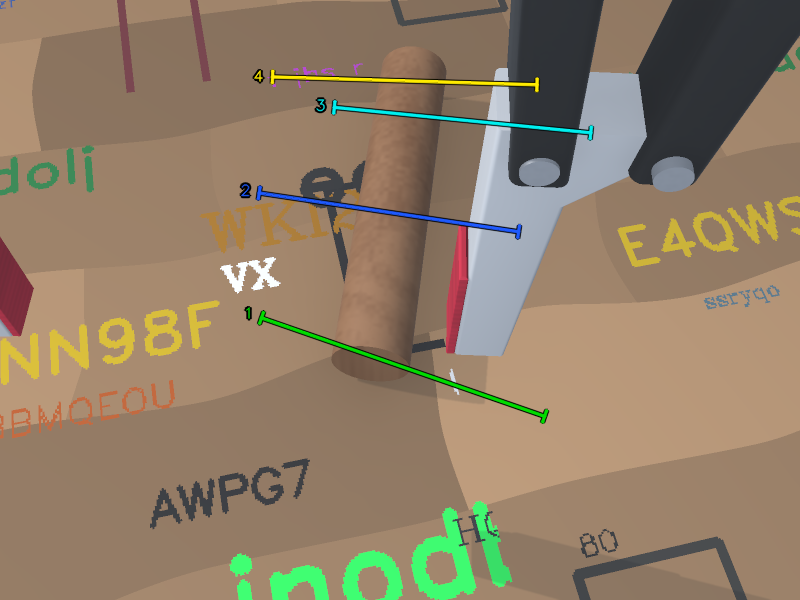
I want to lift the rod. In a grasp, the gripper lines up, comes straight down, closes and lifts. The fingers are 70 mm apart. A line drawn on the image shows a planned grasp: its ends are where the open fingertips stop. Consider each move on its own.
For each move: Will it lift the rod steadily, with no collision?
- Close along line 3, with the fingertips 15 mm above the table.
No
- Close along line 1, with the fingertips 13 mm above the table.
No
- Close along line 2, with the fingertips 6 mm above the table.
Yes
